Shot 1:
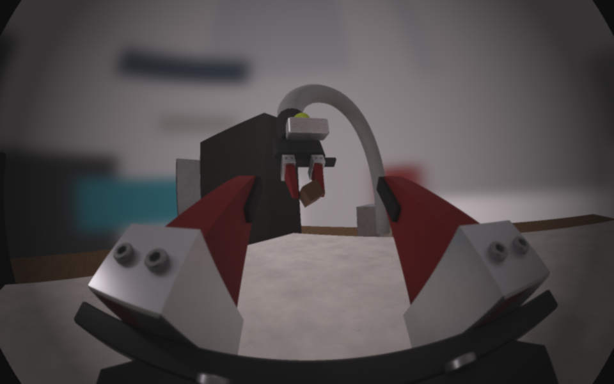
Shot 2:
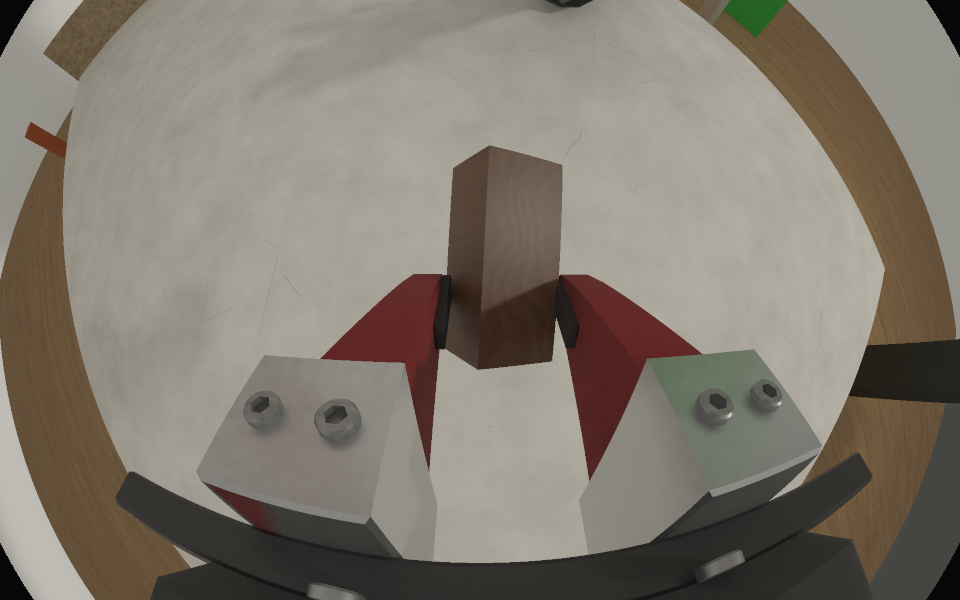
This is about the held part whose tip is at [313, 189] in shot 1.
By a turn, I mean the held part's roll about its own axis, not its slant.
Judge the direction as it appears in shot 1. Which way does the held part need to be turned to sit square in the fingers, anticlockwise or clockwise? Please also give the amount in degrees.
Clockwise, 27°
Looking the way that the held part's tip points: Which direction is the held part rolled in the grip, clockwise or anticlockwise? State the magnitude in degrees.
Clockwise, 27°
